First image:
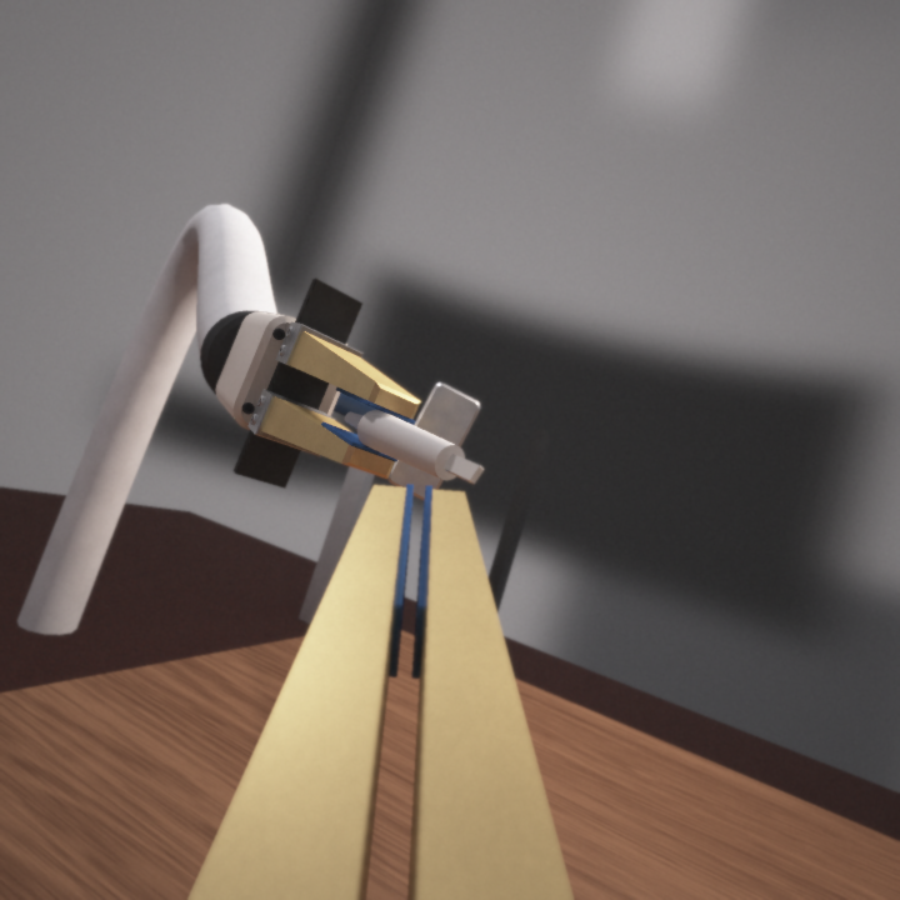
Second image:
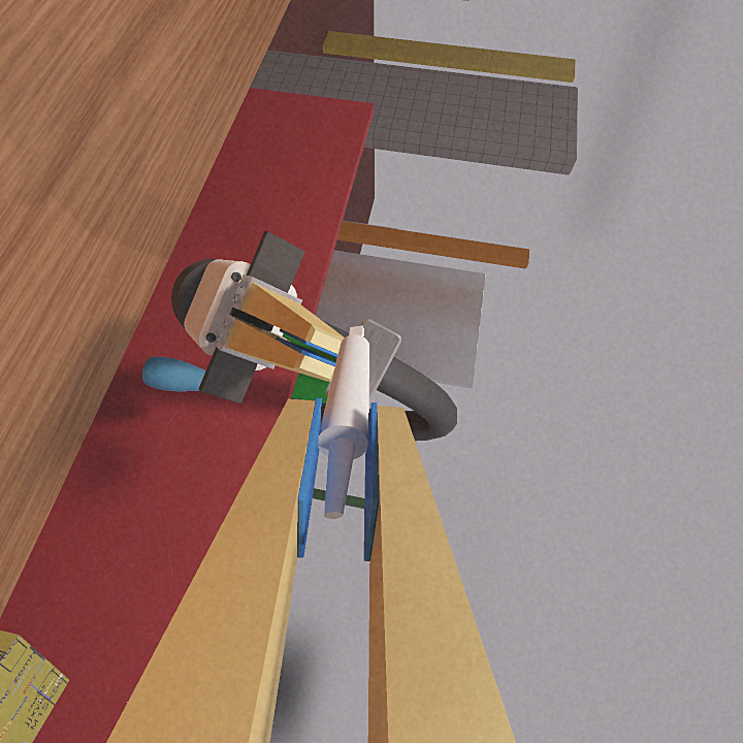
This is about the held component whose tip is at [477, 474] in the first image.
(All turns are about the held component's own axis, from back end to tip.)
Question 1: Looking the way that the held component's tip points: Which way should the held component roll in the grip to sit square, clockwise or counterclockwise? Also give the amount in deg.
16° clockwise
